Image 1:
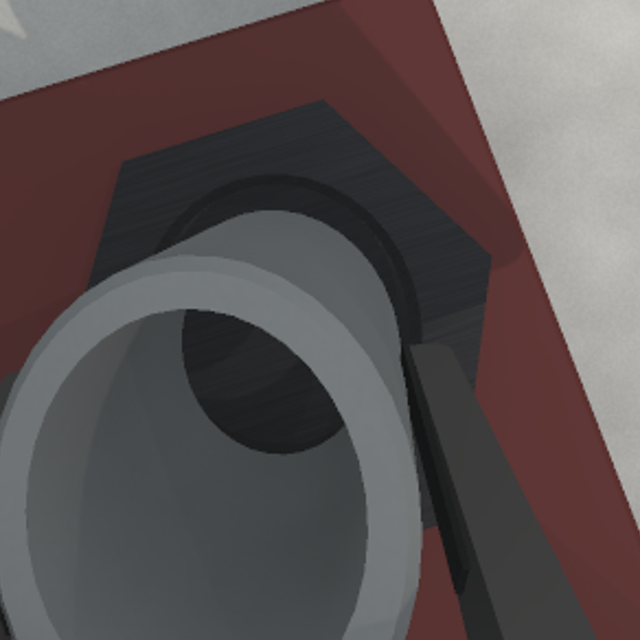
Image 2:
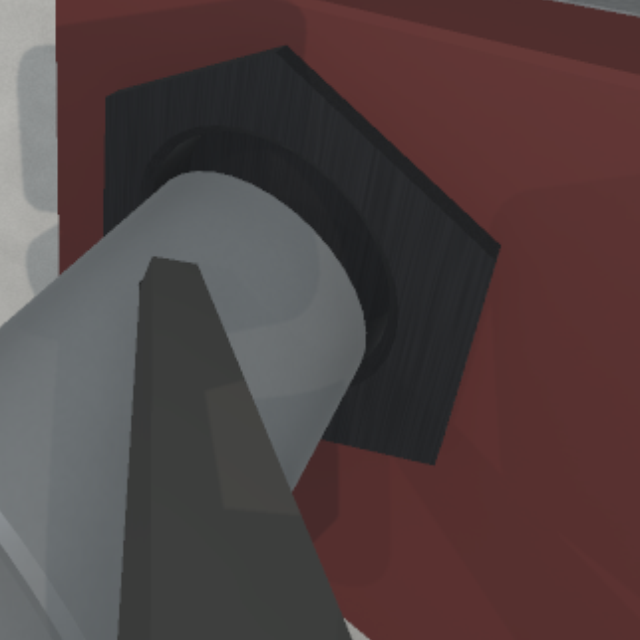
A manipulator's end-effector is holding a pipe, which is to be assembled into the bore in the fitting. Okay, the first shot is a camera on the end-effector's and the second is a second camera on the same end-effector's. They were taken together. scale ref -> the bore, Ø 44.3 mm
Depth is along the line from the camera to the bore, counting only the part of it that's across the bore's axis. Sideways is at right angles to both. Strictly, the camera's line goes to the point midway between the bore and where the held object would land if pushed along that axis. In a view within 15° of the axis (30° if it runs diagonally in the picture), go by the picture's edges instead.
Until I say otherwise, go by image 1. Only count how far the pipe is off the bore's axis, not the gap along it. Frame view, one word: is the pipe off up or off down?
down

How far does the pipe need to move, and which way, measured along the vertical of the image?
1.5 mm toward the top

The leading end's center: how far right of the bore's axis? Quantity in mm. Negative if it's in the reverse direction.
-0.2

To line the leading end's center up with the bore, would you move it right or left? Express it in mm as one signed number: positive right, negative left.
0.2

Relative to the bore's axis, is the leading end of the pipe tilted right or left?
right
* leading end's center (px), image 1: (274, 342)
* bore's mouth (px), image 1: (276, 325)
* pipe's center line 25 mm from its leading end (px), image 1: (245, 397)
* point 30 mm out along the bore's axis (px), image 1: (269, 385)
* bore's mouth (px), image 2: (250, 258)
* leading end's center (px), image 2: (245, 279)
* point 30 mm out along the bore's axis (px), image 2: (139, 382)
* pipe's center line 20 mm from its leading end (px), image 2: (170, 370)
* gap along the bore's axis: 4.1 mm
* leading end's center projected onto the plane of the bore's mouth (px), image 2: (256, 265)
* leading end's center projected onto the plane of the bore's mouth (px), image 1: (275, 335)
